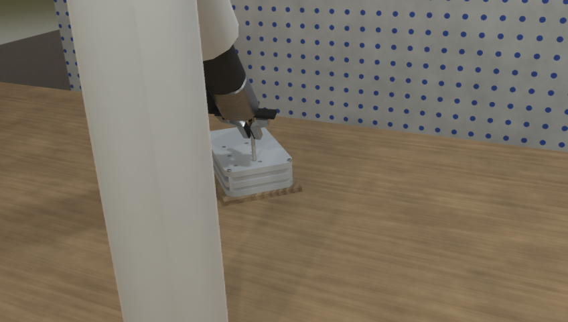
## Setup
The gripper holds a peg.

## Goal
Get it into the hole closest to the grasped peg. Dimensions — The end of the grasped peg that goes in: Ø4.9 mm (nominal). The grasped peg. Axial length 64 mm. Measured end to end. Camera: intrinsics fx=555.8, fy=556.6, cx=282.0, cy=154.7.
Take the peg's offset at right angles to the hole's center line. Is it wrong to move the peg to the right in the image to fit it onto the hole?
No

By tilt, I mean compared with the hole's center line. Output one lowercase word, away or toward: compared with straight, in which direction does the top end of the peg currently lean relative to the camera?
away

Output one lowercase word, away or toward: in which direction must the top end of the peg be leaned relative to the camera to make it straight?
toward
